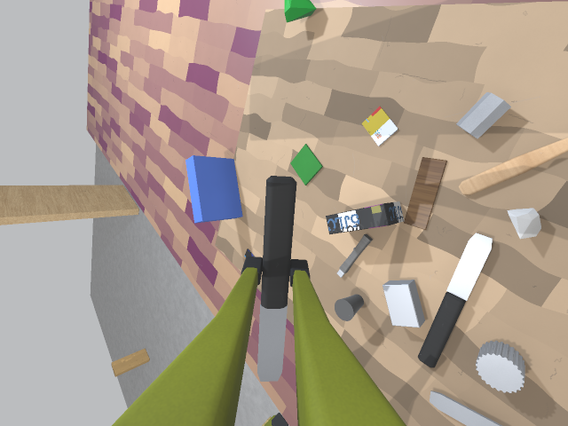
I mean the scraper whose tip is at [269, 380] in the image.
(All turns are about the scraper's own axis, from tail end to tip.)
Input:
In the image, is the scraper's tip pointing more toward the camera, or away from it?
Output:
Away

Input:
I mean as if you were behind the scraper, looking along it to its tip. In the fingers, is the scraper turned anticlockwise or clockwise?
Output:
Anticlockwise
